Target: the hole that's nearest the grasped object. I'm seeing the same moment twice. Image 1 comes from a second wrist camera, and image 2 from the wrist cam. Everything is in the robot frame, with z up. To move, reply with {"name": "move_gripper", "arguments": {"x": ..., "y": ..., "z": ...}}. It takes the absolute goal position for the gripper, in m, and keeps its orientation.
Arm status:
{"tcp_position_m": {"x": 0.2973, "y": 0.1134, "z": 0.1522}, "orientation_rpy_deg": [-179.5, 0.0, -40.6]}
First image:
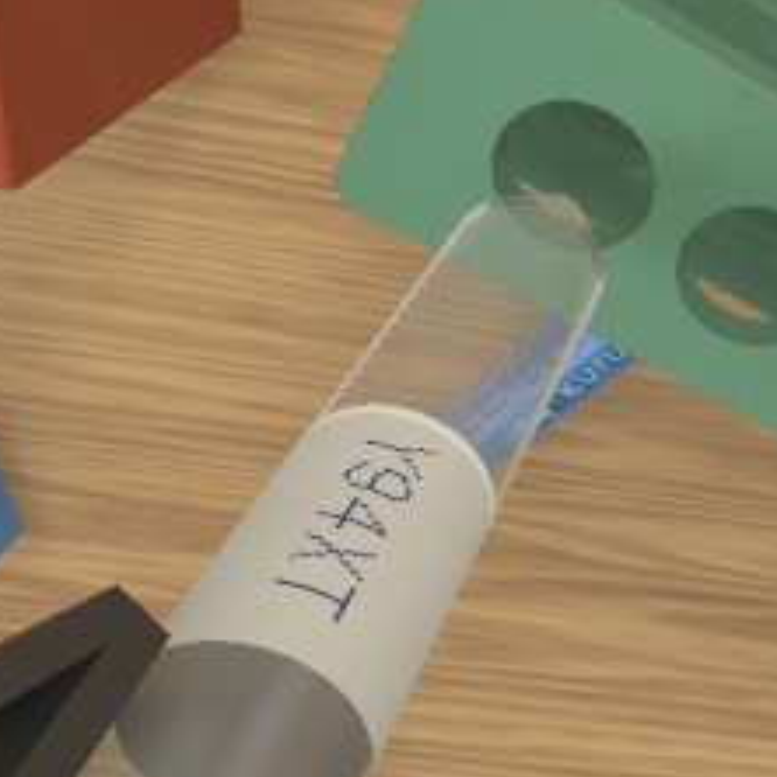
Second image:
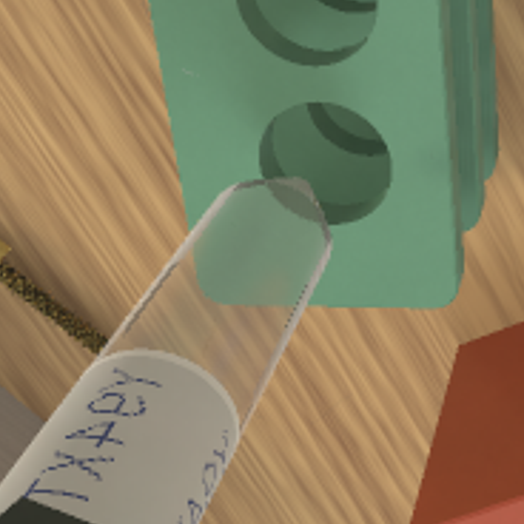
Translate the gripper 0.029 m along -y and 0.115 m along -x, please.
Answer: {"name": "move_gripper", "arguments": {"x": 0.1823, "y": 0.0844, "z": 0.1522}}

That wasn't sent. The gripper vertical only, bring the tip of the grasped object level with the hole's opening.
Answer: {"name": "move_gripper", "arguments": {"x": 0.2973, "y": 0.1134, "z": 0.1413}}
